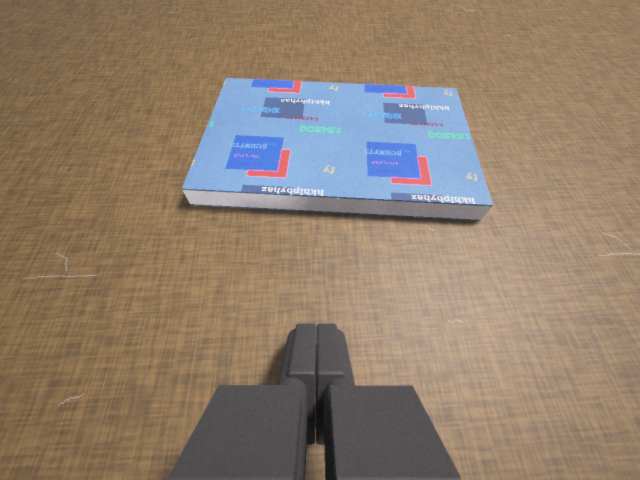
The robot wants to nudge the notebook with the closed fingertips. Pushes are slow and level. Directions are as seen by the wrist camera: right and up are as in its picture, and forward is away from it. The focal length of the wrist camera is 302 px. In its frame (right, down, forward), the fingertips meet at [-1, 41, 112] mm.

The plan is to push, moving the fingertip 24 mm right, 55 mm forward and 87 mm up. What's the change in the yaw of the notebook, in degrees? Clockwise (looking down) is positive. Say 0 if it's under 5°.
-11

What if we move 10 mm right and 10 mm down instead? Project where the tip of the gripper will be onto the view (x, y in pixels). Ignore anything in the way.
[344, 376]

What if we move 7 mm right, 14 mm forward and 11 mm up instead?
[333, 311]

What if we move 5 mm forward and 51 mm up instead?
[316, 212]
